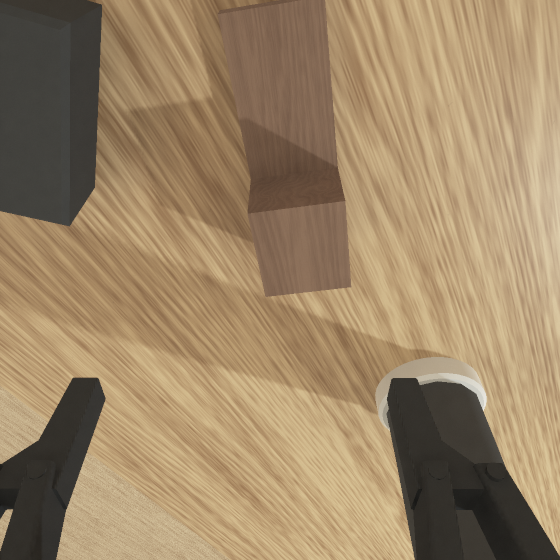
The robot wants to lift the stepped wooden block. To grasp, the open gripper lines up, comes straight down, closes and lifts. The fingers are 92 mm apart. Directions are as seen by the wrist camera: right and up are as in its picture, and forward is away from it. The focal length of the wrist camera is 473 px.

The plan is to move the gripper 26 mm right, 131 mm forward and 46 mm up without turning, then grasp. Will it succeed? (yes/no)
yes

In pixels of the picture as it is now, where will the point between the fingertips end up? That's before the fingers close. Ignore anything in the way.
[305, 260]

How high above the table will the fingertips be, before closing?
35 mm

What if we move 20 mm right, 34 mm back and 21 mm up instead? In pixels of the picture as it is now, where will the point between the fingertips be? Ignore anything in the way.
[316, 336]

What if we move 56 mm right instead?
[419, 389]

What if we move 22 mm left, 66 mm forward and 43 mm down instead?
[208, 449]

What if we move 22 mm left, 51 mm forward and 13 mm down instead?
[202, 391]

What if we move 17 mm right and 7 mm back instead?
[298, 394]

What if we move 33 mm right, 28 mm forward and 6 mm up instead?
[338, 357]

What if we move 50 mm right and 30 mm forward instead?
[382, 371]

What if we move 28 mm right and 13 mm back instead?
[338, 399]
